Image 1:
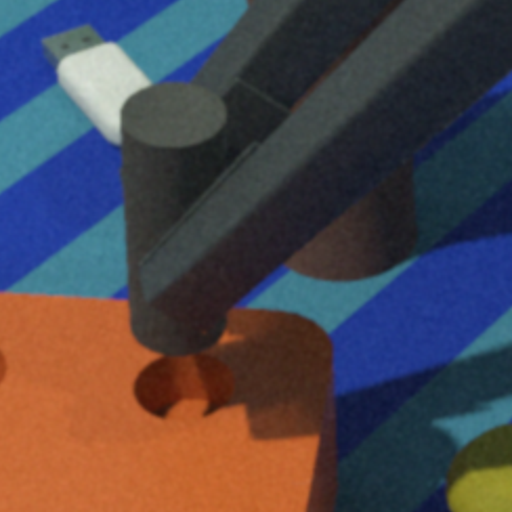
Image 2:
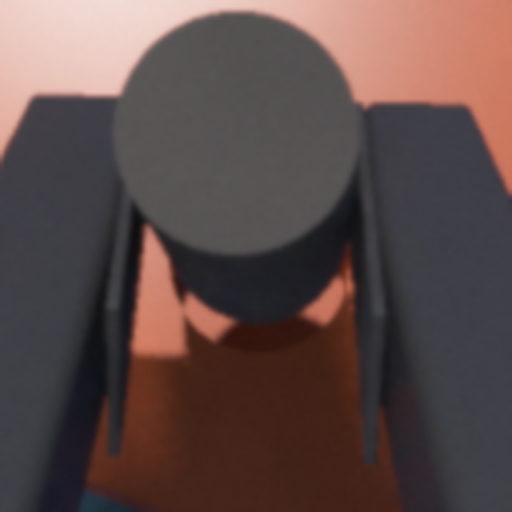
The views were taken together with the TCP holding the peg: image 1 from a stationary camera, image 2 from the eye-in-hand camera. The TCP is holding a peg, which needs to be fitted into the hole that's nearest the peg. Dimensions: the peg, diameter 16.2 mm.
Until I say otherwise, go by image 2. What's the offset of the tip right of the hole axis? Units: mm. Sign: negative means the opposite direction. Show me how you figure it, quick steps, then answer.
Tip at (256, 229), hole at (259, 259)
Gap along the axis ≈ 14.5 mm
Pushed straight in, it lands at (255, 259)
Its miss has a component of 3.6 px left
Scale that way ≈ 10.38 px/mm
Offset = 3.6 / 10.38 = 0.3 mm
So: -0.3

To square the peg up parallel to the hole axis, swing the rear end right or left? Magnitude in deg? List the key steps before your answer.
Tip at (256, 229)
30 mm back along its center line: (243, 166)
If it were straight, that would be at (260, 148)
The difference has a component of 17.3 px left
At about 13.72 px/mm, that's 17.3 / 13.72 = 1.3 mm
Its rear end leans asin(1.3 / 30) = 2° that way, so its tip points right
So: 2° right
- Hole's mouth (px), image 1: (184, 386)
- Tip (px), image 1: (178, 322)
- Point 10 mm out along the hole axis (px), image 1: (180, 341)
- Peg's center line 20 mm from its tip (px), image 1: (175, 230)
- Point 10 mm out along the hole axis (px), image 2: (260, 239)
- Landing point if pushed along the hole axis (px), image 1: (184, 387)

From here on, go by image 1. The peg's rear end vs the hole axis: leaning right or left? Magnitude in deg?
3° right

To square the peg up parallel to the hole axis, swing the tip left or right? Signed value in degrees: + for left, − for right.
-3
